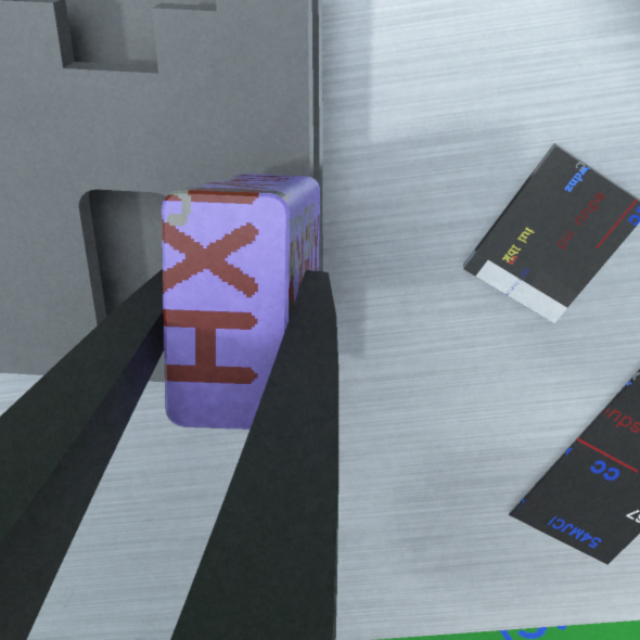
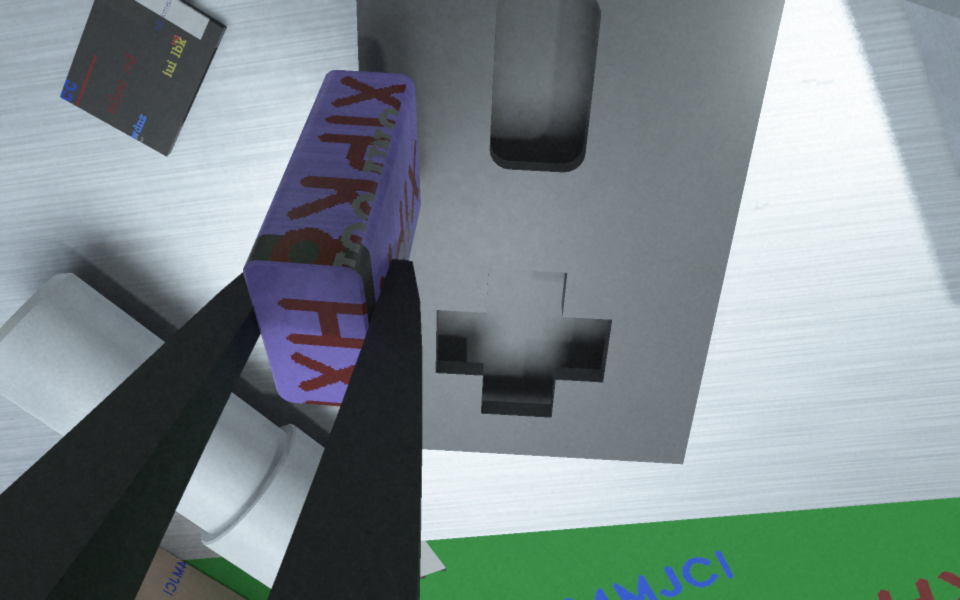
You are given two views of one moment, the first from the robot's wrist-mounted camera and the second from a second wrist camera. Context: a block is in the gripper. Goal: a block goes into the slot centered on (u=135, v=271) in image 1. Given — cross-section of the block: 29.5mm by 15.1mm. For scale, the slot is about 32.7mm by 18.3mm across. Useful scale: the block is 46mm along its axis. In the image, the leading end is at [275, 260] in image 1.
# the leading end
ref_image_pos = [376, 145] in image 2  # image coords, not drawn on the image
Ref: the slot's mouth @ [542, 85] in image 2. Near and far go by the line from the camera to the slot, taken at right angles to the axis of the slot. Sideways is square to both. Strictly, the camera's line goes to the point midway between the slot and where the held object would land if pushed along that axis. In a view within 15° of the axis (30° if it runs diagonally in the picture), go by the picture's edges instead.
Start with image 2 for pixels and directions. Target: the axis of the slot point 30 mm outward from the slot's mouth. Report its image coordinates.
[549, 135]

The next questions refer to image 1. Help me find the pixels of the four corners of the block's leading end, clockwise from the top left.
[234, 175], [318, 179], [314, 341], [234, 338]

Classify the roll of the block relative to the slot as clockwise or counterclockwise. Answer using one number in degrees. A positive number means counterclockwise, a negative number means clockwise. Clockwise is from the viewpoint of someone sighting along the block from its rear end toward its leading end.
0

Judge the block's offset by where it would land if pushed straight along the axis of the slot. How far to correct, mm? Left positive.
20.8 mm

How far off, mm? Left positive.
-20.8 mm

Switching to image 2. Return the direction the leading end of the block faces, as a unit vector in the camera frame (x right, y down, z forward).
[0.09, -0.72, 0.69]

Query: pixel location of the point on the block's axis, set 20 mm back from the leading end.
[353, 219]

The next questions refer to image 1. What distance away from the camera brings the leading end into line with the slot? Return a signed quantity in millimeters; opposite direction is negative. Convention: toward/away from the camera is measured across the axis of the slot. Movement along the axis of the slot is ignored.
+22.4

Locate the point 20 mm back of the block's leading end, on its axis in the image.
[257, 279]

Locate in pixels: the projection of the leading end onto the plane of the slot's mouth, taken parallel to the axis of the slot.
[285, 234]

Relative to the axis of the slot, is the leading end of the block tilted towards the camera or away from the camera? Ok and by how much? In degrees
16° away

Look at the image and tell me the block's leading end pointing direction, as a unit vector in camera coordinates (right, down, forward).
[-0.02, -0.20, 0.98]

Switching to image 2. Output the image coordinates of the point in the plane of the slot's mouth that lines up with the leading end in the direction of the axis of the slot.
[385, 127]

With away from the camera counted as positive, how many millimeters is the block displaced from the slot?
14.3 mm

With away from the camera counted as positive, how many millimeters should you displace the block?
-14.3 mm
